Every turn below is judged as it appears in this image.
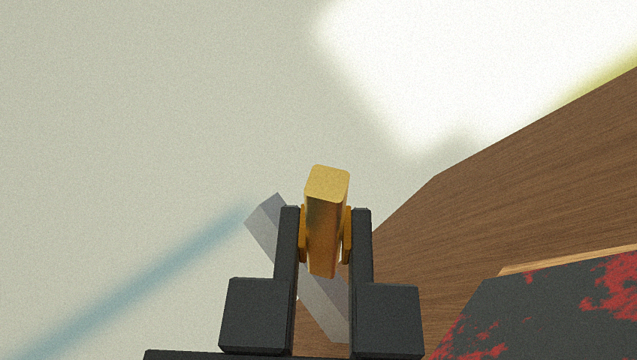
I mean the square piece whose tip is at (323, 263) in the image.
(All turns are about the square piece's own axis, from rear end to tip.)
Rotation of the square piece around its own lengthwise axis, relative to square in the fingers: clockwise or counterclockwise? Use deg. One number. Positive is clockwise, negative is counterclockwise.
13.7
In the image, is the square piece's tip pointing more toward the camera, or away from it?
away
